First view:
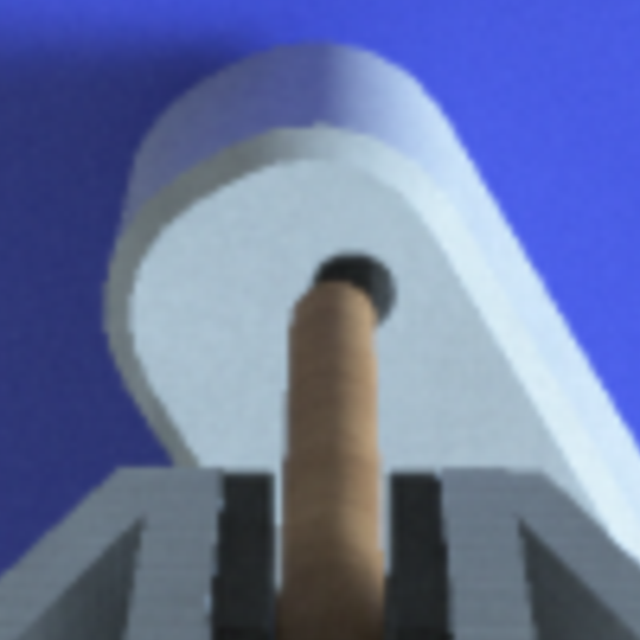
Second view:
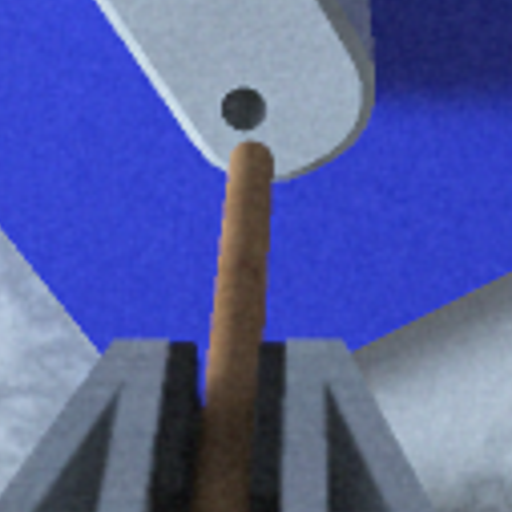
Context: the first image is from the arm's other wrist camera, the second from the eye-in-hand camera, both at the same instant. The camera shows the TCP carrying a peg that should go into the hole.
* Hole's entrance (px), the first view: (352, 293)
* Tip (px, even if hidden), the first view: (332, 320)
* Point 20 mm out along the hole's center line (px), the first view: (353, 390)
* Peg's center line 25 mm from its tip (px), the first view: (331, 454)
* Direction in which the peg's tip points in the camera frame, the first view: [0.02, -0.33, 0.94]
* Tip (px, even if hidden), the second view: (251, 159)
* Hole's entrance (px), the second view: (244, 109)
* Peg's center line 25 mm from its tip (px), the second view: (242, 269)
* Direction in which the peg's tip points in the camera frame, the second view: [0.00, -0.59, 0.80]
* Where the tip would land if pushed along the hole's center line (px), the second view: (254, 120)
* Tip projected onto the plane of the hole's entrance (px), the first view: (332, 272)
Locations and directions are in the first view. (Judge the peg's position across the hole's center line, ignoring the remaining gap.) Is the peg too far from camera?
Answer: No
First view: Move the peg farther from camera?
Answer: Yes
